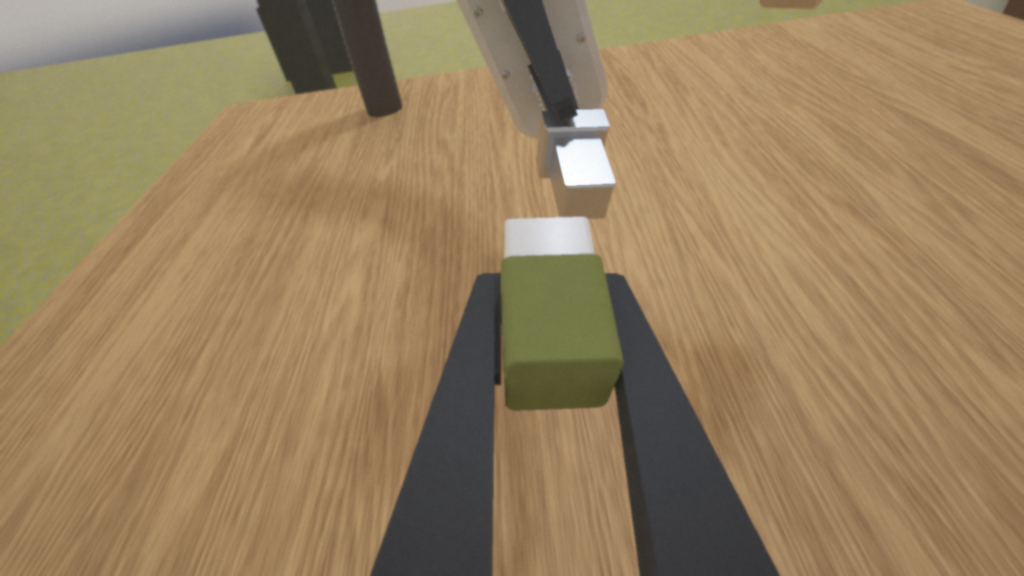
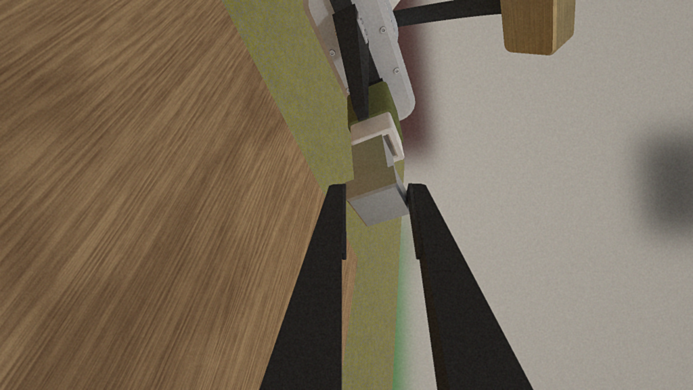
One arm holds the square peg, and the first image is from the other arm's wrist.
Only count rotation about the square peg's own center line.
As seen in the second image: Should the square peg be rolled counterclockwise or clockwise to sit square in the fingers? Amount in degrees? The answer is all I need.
Clockwise, 24.9°

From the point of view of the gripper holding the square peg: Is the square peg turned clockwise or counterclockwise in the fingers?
Counterclockwise

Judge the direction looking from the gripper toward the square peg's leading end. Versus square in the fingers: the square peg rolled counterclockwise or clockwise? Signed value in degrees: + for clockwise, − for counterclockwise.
-24.9
